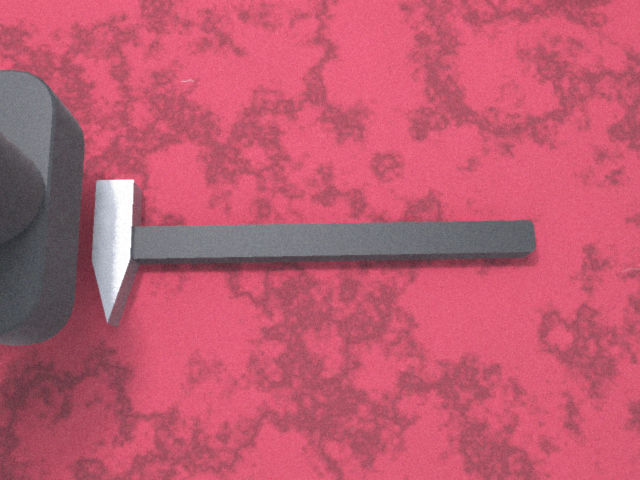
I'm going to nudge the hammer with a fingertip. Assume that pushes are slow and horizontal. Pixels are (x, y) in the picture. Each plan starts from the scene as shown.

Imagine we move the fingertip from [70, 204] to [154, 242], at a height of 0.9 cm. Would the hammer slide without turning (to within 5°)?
Yes.

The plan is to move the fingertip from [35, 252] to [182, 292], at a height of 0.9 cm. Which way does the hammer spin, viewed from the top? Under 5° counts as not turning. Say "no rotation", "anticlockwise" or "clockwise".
anticlockwise

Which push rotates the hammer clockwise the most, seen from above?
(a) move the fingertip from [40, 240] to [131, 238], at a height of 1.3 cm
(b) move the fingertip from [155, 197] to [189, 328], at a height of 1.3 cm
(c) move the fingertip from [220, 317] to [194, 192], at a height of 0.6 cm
(b)

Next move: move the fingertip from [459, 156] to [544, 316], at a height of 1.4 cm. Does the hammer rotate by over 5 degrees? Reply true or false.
true

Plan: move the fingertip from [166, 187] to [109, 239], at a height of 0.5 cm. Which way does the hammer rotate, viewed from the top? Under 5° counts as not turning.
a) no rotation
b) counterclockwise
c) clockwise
b

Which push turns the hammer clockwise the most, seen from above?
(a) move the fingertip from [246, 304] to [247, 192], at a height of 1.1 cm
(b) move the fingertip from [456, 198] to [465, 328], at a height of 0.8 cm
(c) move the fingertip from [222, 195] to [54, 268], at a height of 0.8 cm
(b)

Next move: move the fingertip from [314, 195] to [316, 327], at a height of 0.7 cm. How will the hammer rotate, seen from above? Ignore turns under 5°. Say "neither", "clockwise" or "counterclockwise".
clockwise

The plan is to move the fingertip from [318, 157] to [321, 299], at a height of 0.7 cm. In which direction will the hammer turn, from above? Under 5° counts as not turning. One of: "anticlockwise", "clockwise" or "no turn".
clockwise

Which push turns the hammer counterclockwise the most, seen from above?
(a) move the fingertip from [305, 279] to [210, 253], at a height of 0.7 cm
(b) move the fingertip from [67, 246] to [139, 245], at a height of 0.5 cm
(a)
